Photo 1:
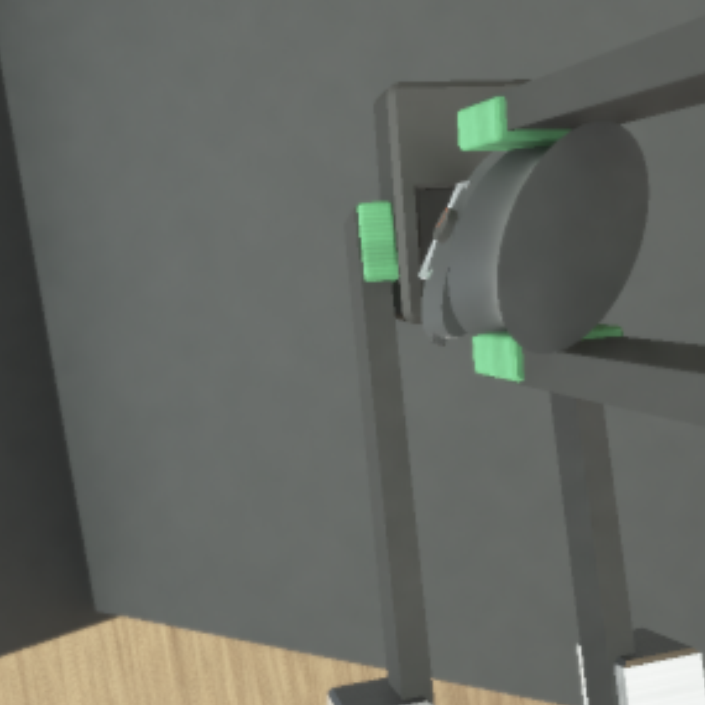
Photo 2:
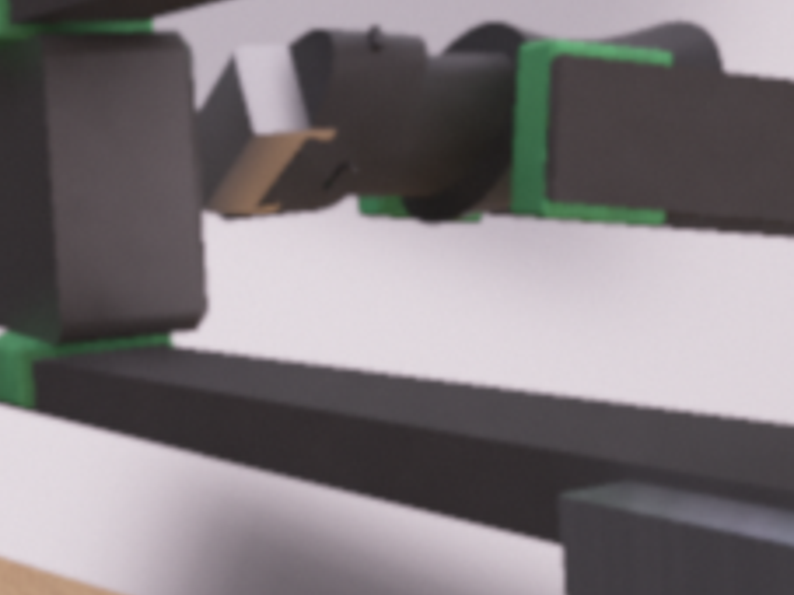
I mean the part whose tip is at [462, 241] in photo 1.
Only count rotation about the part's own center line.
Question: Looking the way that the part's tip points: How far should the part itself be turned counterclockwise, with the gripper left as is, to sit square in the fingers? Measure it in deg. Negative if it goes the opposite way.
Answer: 28
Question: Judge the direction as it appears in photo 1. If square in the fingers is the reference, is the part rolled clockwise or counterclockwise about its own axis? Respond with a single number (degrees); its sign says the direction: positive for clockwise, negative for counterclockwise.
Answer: 28
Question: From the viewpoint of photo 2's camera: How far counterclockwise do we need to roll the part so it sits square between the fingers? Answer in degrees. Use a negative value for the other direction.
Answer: -28
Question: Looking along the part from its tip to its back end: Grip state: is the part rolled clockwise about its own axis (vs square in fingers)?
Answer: No
